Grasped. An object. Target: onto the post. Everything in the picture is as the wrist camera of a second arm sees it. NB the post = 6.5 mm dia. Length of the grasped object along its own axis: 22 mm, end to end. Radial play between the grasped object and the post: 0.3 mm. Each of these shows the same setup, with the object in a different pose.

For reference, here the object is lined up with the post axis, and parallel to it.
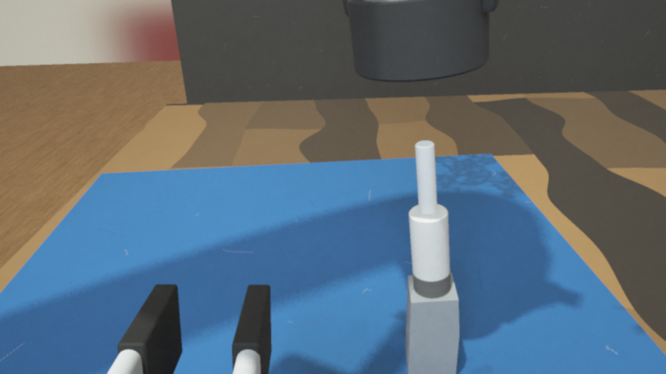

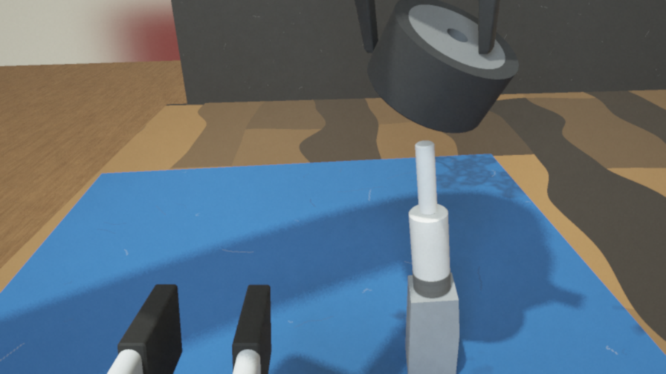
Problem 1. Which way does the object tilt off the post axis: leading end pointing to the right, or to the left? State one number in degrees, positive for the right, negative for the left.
-29

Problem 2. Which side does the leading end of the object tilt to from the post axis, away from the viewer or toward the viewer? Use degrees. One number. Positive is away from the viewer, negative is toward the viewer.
17
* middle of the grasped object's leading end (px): [424, 91]

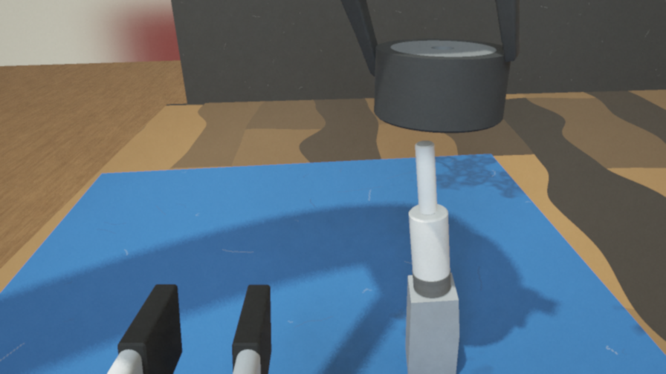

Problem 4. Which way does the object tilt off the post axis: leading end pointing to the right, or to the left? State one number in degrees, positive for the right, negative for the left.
-7

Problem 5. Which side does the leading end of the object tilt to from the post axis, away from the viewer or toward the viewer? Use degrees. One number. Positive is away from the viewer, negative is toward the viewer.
-3
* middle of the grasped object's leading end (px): [437, 114]

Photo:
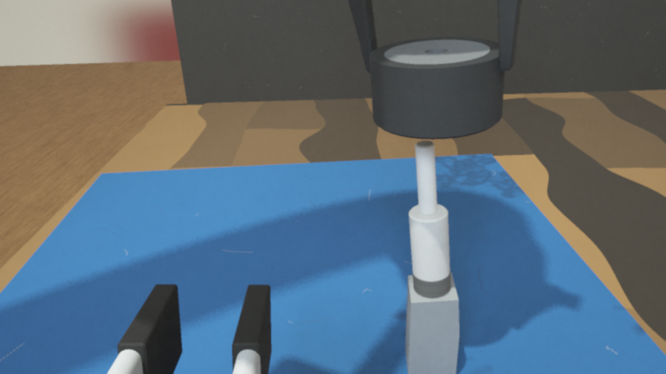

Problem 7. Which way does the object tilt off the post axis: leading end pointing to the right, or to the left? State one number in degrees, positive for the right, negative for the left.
-2

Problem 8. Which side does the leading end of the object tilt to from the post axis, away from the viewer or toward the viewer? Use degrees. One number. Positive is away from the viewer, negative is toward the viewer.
1
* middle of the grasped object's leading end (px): [436, 116]

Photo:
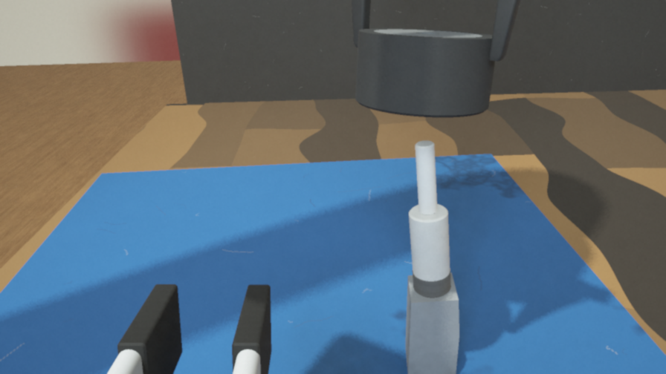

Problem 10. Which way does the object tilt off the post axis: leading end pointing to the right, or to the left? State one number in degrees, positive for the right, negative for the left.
-8

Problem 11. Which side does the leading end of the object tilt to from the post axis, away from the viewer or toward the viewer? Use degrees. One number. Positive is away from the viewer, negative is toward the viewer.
-7
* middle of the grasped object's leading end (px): [420, 103]
